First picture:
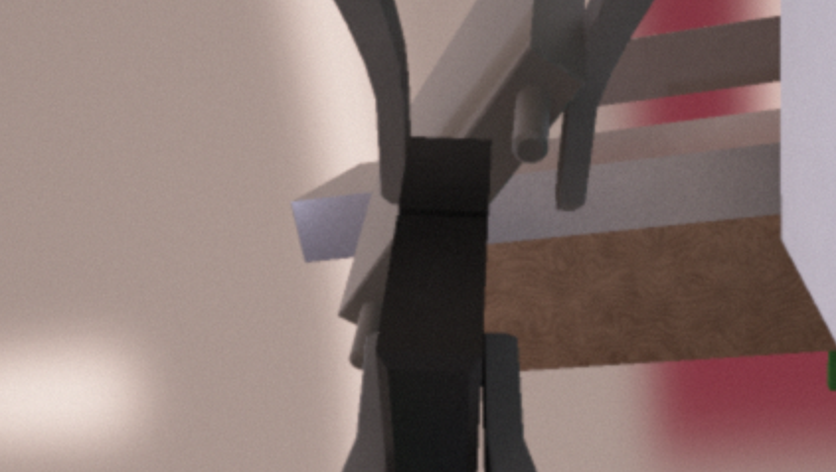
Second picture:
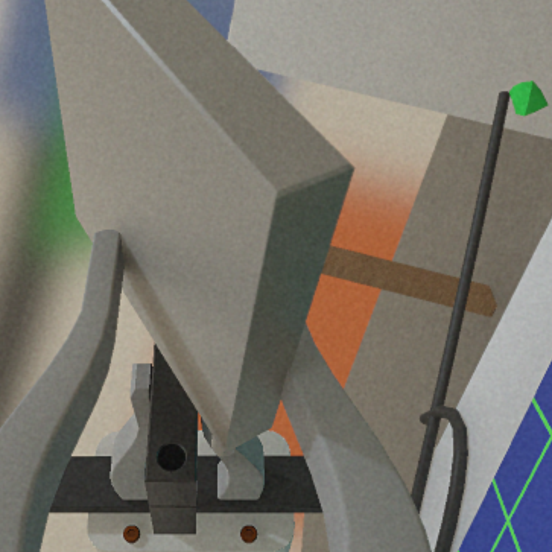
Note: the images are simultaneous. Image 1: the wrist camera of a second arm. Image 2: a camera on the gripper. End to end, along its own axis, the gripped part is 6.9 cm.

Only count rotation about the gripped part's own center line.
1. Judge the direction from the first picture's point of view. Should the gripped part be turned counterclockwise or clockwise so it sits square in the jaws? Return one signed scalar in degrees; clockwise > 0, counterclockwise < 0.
-31.0
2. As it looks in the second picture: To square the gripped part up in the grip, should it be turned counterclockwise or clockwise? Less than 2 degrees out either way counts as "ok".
Clockwise
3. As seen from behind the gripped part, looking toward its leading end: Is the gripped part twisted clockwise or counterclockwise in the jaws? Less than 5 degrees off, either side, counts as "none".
Counterclockwise
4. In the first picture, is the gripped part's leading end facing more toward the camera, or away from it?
Toward
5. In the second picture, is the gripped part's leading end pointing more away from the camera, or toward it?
Away
